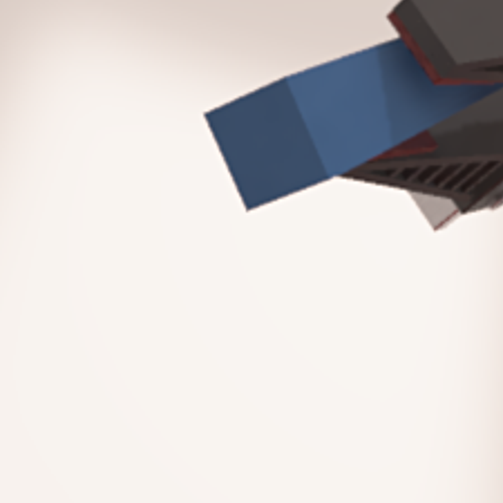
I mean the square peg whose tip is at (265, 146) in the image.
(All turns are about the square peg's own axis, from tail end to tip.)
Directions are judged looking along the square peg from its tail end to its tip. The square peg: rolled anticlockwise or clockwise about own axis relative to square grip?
Anticlockwise
